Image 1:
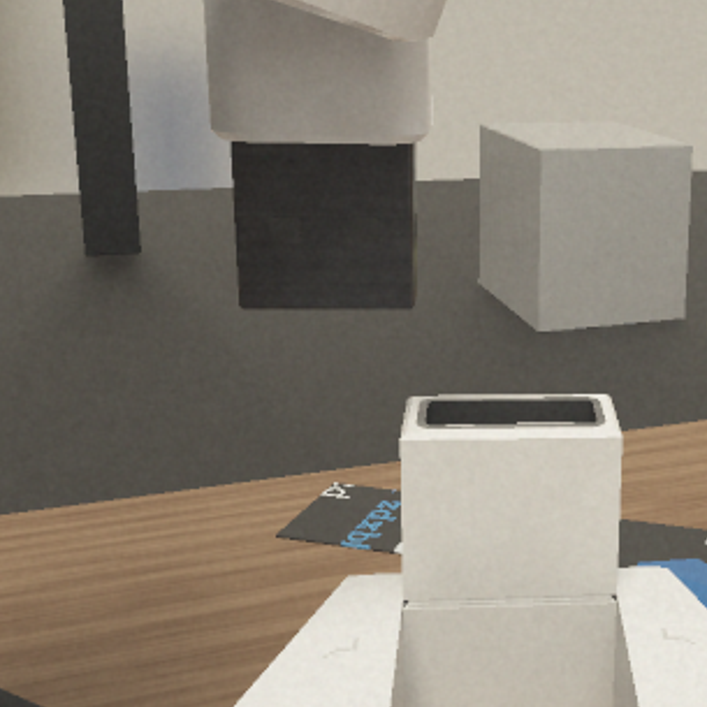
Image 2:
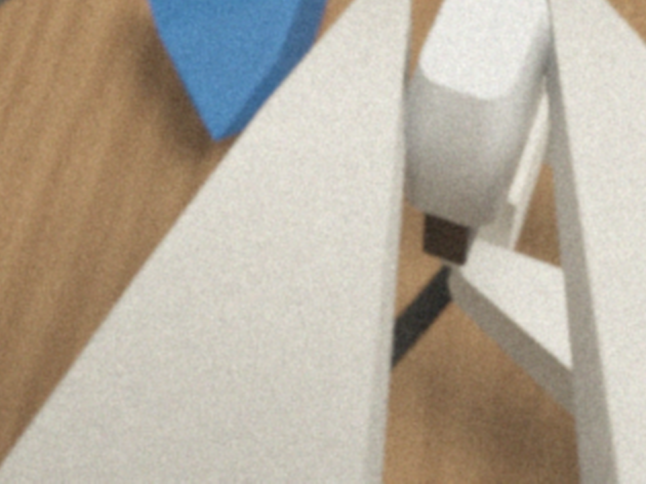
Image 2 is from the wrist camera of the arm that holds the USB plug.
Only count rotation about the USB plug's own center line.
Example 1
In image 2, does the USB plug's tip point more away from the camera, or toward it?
away
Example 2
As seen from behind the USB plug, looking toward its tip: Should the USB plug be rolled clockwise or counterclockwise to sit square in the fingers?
counterclockwise
